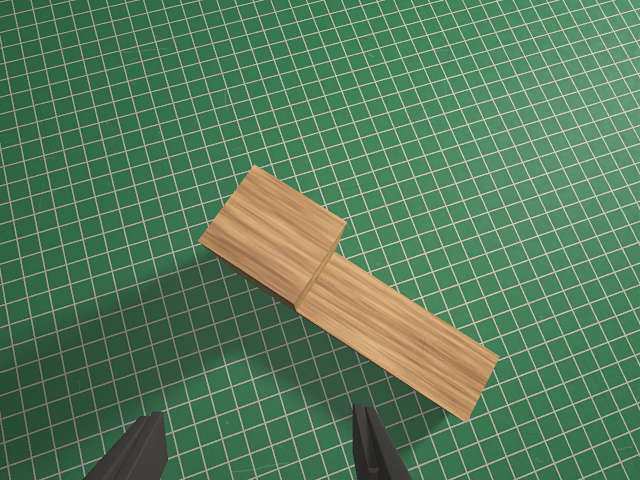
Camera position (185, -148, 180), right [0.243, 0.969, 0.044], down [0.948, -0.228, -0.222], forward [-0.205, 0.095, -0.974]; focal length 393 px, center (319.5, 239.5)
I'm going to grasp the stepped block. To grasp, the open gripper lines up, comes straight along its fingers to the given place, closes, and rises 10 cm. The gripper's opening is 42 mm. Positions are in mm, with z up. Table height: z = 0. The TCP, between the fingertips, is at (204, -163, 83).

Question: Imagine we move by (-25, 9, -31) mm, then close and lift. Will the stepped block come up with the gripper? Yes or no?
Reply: No

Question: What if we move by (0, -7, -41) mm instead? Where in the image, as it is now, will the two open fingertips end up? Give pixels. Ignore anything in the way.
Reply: (188, 407) and (317, 402)

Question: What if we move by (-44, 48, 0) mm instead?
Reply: (325, 208) and (483, 205)

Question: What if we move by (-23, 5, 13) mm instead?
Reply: (151, 326) and (354, 320)

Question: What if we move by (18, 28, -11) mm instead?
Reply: (306, 470) and (472, 461)

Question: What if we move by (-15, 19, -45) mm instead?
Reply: (256, 340) and (375, 336)
